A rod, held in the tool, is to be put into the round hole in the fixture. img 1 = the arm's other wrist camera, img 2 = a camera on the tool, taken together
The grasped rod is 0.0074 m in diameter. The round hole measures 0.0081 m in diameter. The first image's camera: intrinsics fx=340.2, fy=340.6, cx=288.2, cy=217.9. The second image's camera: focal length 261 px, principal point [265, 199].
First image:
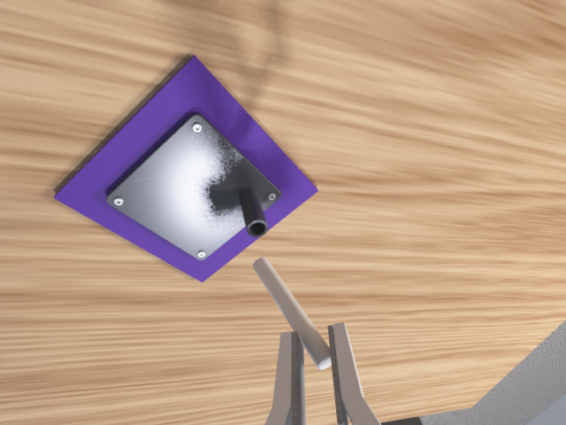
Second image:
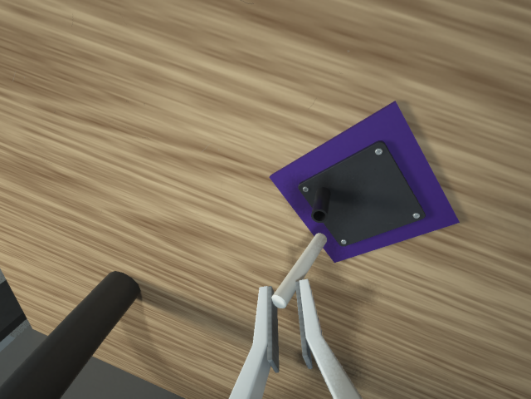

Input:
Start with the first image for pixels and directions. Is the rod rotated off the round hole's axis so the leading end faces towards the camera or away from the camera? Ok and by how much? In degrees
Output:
5° towards

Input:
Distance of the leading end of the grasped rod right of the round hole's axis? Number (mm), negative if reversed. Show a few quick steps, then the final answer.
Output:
Leading end at [259, 262], round hole at [257, 228]
Gap along the axis ≈ 23.2 mm
Pushed straight in, it lands at [251, 231]
Its miss has a component of 6.5 px left
Scale that way ≈ 1.99 px/mm
Offset = 6.5 / 1.99 = 3.3 mm
Answer: -3.3

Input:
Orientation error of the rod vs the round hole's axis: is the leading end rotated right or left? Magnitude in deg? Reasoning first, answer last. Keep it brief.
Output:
Leading end at [259, 262]
50 mm back along its center line: [321, 354]
If it were straight, that would be at [285, 364]
The difference has a component of 37.5 px right
At about 2.88 px/mm, that's 37.5 / 2.88 = 13.0 mm
Its tail end leans asin(13.0 / 50) = 15° that way, so its leading end points left
Answer: 15° left
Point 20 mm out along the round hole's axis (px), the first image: [265, 255]
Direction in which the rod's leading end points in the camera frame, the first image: [-0.50, -0.56, 0.66]
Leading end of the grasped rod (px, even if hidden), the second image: [321, 238]
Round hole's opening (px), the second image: [319, 216]
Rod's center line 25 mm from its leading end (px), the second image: [304, 263]
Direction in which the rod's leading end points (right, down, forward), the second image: [0.51, -0.42, 0.75]
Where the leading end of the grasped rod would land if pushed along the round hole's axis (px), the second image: [324, 215]
